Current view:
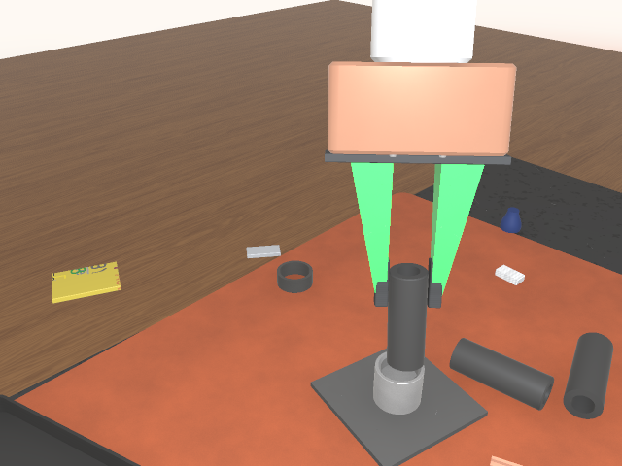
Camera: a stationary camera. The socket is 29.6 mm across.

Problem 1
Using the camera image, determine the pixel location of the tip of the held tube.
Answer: (405, 360)
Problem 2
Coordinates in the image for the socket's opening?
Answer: (399, 366)
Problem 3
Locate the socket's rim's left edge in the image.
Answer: (381, 363)
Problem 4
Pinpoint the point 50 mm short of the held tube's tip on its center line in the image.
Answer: (407, 304)
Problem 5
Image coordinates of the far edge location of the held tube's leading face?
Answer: (406, 350)
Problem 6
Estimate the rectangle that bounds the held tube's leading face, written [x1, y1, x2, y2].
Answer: [386, 350, 424, 371]
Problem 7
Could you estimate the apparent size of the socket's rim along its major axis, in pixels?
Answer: 38 px
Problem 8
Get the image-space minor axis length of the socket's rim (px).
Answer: 25 px
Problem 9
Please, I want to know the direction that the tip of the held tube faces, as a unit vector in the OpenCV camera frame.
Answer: [0.03, 0.92, 0.38]
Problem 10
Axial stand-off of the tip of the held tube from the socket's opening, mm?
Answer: 5.4 mm
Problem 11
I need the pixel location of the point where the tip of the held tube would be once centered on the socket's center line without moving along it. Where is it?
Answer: (400, 361)
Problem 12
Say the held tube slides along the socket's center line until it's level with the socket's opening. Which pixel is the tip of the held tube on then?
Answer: (404, 365)
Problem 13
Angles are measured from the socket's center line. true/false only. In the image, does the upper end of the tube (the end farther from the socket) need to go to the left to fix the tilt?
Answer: false
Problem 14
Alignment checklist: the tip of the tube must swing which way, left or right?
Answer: left
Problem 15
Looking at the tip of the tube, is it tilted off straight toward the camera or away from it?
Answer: Toward
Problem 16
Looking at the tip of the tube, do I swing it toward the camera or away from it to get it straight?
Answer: Away
